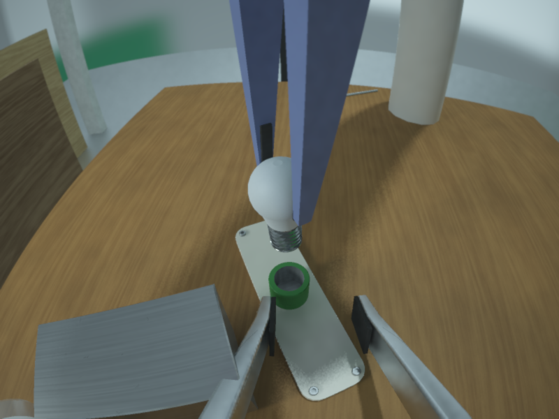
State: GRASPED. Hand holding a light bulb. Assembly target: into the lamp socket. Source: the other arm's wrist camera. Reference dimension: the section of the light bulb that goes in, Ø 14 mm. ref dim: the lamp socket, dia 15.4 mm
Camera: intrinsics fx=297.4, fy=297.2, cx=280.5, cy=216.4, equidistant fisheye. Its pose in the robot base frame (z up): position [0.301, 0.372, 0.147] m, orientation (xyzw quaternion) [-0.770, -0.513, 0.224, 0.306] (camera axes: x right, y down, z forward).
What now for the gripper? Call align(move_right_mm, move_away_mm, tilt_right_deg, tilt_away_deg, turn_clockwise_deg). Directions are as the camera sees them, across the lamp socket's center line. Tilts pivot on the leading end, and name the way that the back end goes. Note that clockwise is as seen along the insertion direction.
align(0.9, 0.5, 3, 1, 0)
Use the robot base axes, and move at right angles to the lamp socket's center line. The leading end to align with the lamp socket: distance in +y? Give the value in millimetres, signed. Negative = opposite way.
1.0
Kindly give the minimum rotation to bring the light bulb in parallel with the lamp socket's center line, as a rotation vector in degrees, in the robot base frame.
[-3, 1, 0]
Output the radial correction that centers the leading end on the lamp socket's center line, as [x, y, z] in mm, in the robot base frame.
[-0.2, 1.0, 0.0]
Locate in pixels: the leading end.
(286, 240)
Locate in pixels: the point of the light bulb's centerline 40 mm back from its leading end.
(277, 164)
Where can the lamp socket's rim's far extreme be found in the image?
(288, 265)
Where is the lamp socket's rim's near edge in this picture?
(289, 291)
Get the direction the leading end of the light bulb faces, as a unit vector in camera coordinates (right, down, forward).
[0.08, 0.69, 0.72]
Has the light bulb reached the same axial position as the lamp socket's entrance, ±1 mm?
no
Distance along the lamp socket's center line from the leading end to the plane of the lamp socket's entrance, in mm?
30.7 mm
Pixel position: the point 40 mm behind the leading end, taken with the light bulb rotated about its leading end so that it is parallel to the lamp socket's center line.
(284, 163)
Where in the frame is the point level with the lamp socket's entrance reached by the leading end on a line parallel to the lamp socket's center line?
(287, 279)
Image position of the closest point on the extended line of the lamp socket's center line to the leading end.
(288, 239)
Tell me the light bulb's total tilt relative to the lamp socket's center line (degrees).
3.1 degrees
